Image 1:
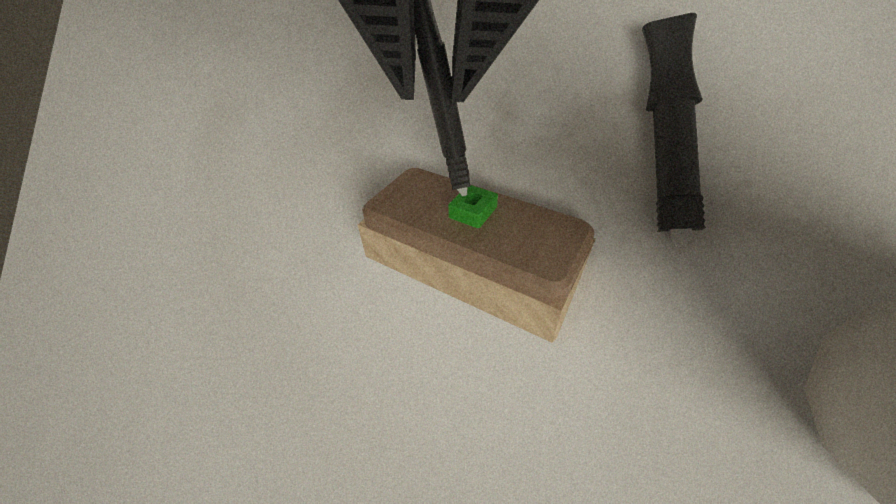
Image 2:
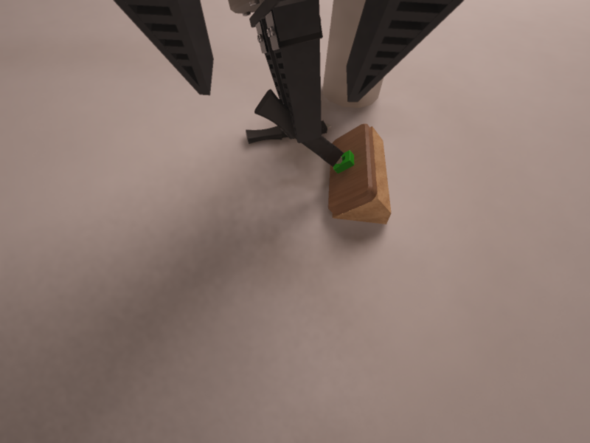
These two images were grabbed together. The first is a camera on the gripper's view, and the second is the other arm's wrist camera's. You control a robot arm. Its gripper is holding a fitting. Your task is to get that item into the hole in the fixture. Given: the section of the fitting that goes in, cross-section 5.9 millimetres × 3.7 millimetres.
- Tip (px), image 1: (464, 193)
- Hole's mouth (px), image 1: (473, 198)
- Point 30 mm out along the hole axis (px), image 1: (474, 118)
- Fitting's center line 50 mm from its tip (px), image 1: (429, 40)
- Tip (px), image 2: (340, 161)
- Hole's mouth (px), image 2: (341, 159)
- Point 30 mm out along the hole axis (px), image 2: (317, 132)
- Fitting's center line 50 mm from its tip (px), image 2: (295, 127)
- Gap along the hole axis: 0.9 mm
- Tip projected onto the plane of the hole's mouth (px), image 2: (341, 162)
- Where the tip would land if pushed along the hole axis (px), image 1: (464, 196)
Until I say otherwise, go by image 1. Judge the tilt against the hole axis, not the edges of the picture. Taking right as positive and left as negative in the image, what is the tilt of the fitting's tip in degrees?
11°
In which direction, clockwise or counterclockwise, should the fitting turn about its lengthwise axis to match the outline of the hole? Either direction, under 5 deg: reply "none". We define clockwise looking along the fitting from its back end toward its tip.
Clockwise
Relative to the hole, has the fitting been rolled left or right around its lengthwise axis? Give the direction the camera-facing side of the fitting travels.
Right
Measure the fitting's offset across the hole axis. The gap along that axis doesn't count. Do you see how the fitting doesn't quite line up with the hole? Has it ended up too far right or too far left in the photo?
It's ended up too far left.
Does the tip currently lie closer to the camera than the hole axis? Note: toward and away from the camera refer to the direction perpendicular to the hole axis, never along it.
No
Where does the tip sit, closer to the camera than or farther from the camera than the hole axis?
Farther
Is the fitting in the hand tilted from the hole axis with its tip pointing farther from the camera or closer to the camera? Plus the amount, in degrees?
Closer, 8 deg
